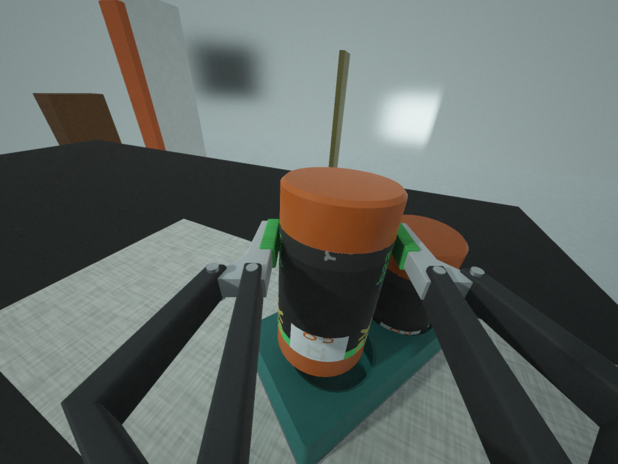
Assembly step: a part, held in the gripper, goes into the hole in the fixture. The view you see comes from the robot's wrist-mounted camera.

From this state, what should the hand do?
Swing the part's top 4.6 degrees toward the viewer, pivoting on its bottom. Move the part 9.1 mm to the right and 4.5 mm away from the viewer. Then guide it straight in.
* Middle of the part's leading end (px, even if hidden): [320, 335]
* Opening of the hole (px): [332, 343]
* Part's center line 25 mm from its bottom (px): [324, 309]
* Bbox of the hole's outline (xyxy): [291, 309, 373, 388]
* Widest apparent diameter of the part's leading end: 80 px
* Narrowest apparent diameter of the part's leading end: 69 px
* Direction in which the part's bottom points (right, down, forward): [-0.08, 0.88, 0.47]
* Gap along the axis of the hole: 13.9 mm
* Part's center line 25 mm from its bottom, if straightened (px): [323, 311]
